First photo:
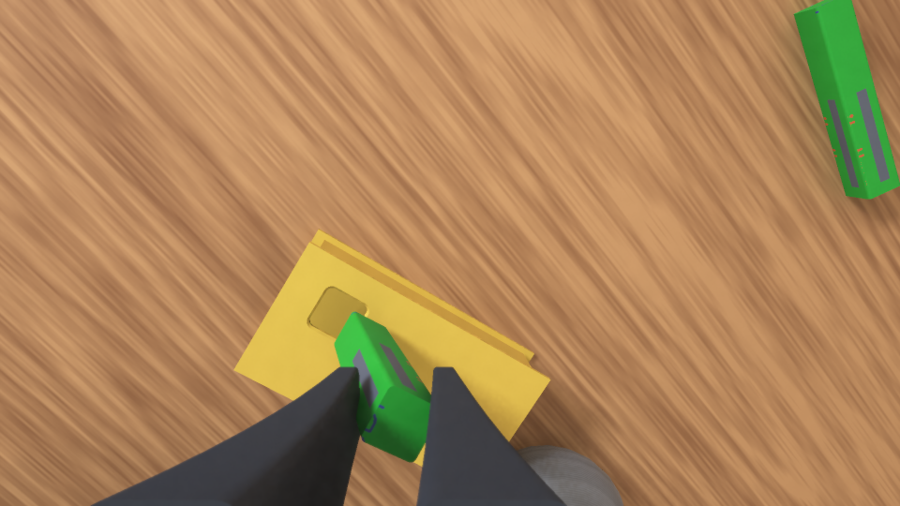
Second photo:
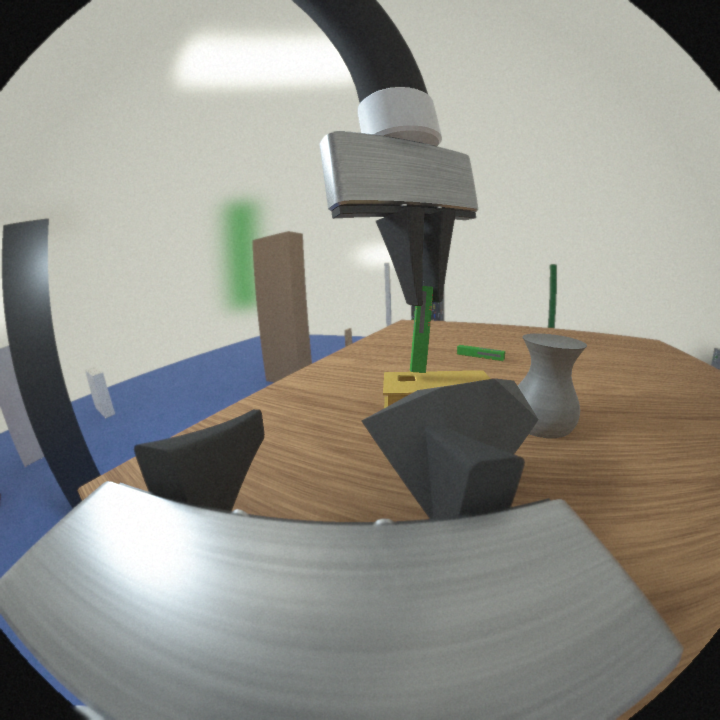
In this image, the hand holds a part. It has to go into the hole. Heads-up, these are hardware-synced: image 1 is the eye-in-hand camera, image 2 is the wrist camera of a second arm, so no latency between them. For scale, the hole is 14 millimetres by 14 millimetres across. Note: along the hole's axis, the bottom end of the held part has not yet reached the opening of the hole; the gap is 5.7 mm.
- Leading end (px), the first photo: (360, 337)
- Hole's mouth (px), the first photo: (338, 316)
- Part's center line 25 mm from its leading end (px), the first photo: (371, 360)
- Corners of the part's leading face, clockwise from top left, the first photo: (353, 310), (388, 328), (368, 363), (332, 345)
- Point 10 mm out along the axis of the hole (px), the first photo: (335, 326)
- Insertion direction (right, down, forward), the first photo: [-0.09, -0.20, 0.97]
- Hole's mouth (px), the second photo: (406, 377)
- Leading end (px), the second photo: (417, 371)
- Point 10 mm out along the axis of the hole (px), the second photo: (407, 366)
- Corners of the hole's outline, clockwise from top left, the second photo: (398, 375), (414, 374), (416, 380), (398, 381)
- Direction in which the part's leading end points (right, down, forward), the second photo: [-0.07, 0.99, 0.13]
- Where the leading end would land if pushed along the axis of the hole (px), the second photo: (417, 377)
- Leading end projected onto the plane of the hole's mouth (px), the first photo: (361, 330)

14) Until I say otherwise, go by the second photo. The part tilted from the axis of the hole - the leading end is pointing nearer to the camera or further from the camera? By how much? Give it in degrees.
9.4 deg nearer

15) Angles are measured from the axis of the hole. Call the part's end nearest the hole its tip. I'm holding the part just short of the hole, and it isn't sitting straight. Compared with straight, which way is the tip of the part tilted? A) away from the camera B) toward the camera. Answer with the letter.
B

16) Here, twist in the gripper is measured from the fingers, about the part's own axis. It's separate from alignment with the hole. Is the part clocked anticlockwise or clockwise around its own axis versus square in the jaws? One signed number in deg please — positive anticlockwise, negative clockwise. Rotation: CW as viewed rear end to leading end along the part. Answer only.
-30.8

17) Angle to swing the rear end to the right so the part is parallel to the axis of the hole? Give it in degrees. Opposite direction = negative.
-5.1

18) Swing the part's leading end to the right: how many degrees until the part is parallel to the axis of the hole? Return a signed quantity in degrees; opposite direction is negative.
5.1
